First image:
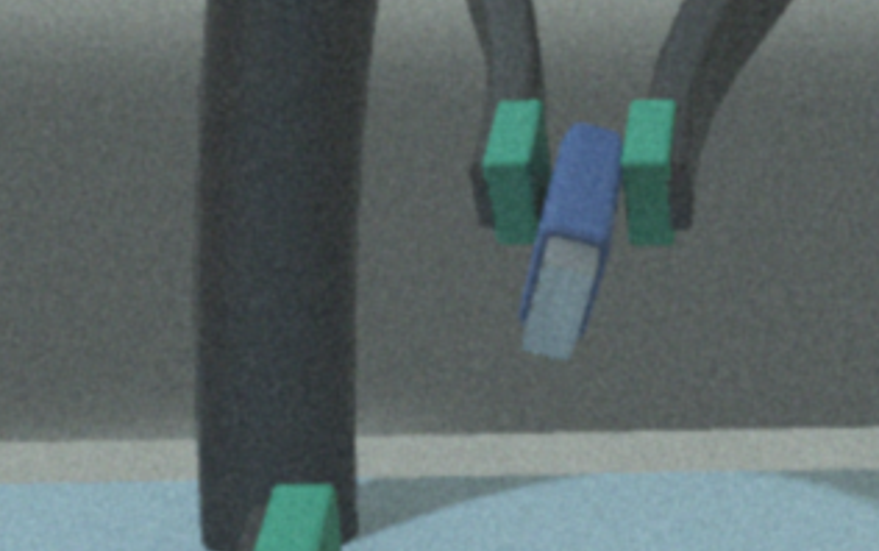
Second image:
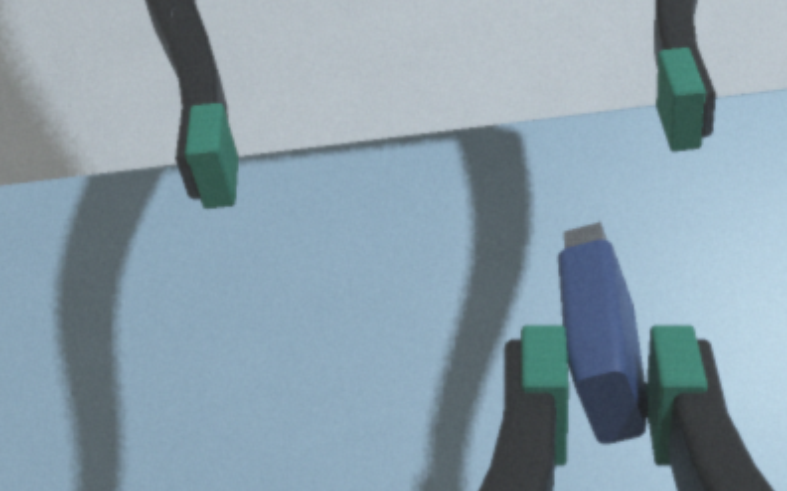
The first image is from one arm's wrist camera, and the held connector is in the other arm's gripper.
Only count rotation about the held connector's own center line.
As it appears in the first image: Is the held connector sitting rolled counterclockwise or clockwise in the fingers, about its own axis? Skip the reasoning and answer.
Clockwise

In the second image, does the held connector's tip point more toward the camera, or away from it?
Away

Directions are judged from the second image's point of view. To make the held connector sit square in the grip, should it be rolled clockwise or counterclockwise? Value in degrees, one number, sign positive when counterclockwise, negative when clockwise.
-18.0

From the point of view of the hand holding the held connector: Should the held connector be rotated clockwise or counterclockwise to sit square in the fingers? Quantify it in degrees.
18.0° clockwise

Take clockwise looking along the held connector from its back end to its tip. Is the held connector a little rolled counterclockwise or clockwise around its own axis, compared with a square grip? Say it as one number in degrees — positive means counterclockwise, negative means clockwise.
18.0
